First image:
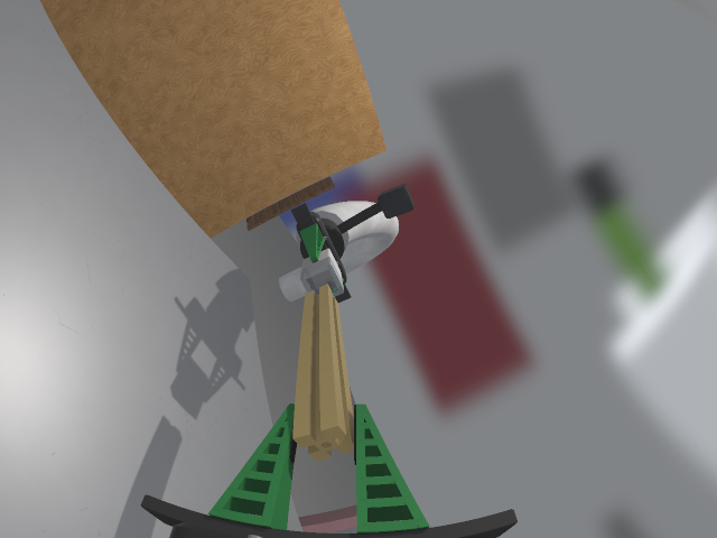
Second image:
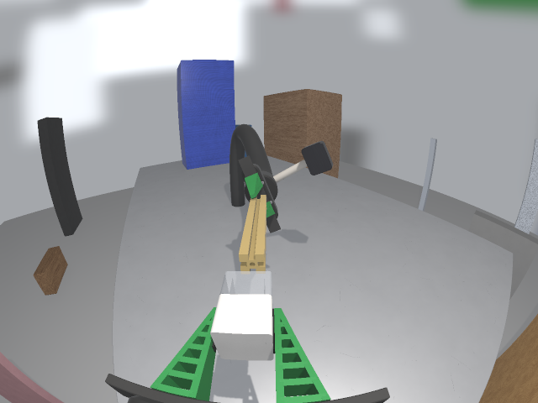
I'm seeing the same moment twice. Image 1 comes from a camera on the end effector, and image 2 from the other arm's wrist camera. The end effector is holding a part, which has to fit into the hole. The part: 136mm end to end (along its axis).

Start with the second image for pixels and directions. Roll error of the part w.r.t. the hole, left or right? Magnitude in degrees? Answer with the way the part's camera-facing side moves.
0.0 deg
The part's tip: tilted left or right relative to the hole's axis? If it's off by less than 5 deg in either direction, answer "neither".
neither
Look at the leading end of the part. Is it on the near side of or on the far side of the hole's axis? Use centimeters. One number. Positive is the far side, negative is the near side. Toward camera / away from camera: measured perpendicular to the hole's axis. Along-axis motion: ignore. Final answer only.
0.1
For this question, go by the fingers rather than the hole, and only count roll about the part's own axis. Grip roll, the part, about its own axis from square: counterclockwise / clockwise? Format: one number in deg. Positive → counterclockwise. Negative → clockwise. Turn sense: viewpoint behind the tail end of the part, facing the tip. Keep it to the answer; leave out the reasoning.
21.1
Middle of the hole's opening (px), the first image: (322, 285)
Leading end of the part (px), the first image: (321, 298)
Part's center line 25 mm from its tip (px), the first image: (322, 314)
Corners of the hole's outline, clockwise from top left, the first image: (306, 279), (328, 270), (338, 290), (316, 299)
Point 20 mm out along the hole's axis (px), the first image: (322, 294)
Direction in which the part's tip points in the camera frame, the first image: [-0.12, -0.35, 0.93]
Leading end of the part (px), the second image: (252, 264)
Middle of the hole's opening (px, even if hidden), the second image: (249, 287)
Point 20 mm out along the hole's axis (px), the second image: (251, 269)
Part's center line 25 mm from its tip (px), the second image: (254, 247)
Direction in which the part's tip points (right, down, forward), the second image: [0.00, 0.36, -0.93]
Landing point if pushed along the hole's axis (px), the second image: (249, 288)
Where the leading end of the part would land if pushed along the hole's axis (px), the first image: (321, 285)
